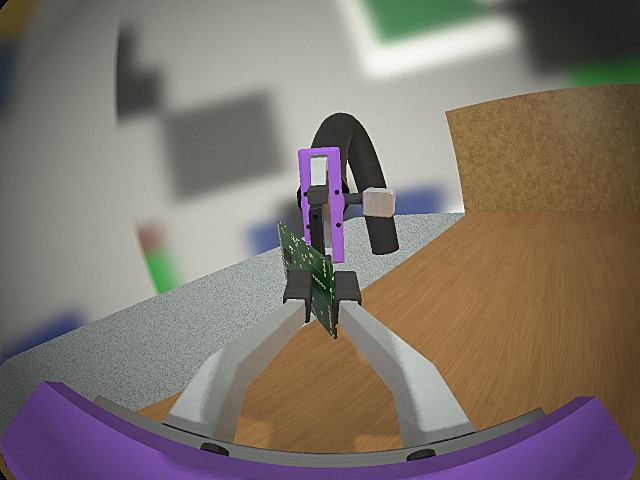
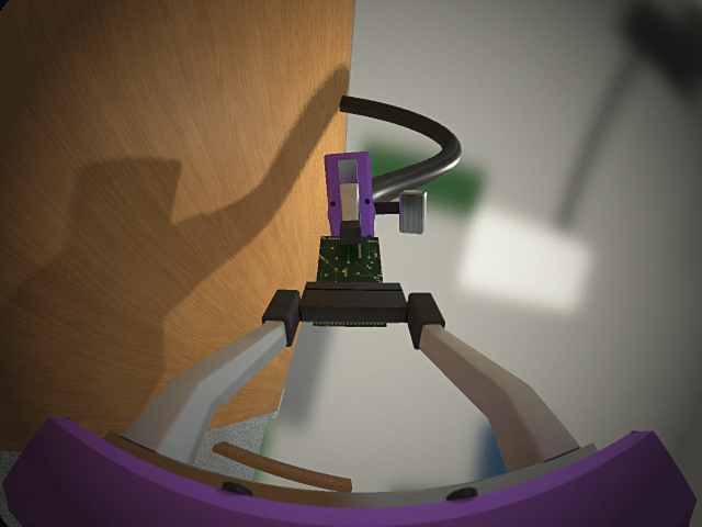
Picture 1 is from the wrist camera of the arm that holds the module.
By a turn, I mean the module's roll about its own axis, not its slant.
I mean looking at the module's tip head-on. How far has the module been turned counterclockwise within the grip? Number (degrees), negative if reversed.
-6.5
